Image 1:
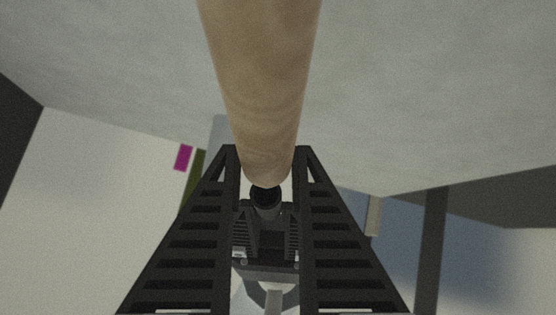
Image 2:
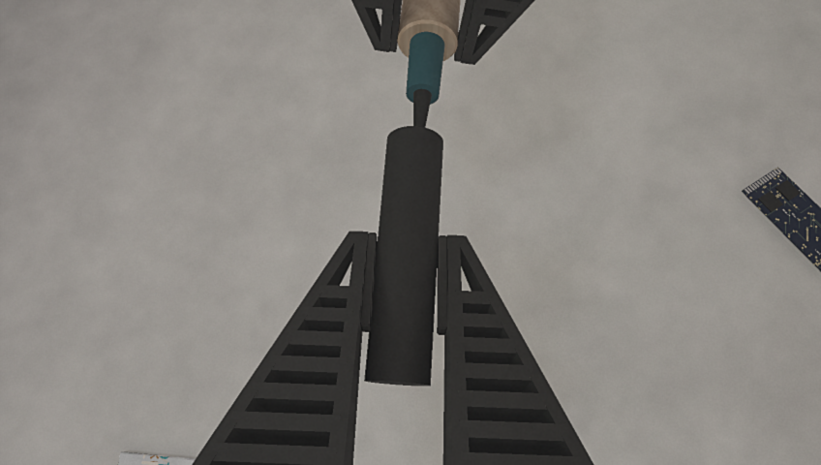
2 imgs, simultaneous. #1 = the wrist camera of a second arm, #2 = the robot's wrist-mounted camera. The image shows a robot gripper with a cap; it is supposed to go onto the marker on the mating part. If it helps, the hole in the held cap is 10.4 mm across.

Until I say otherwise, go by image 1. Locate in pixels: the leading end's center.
(265, 193)
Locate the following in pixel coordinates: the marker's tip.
(267, 184)
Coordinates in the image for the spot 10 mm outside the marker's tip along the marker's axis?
(267, 190)
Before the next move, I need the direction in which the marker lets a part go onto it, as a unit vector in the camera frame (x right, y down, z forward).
[0.02, -0.32, -0.95]
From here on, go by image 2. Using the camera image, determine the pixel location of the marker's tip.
(418, 131)
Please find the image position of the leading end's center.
(415, 140)
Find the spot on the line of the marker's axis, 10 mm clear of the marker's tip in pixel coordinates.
(415, 166)
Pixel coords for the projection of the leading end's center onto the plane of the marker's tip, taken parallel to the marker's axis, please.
(416, 124)
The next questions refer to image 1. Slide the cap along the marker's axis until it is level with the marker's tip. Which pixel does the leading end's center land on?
(265, 191)
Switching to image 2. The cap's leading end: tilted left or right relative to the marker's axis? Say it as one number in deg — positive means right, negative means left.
-1.3
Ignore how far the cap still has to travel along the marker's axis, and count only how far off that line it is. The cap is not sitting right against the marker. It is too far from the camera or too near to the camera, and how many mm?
Too near to the camera, by 2.4 mm.
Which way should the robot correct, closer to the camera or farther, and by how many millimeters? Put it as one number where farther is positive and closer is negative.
+2.4 mm
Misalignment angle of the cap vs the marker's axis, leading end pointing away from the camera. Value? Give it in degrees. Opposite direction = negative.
-4.0
